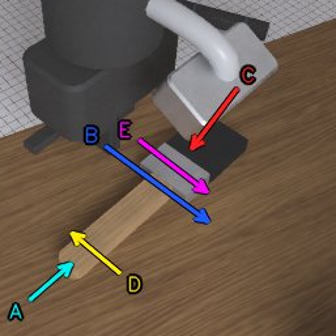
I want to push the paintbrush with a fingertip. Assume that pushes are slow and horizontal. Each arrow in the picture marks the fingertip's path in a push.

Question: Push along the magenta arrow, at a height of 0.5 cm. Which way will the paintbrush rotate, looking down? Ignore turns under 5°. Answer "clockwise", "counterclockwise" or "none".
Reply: clockwise
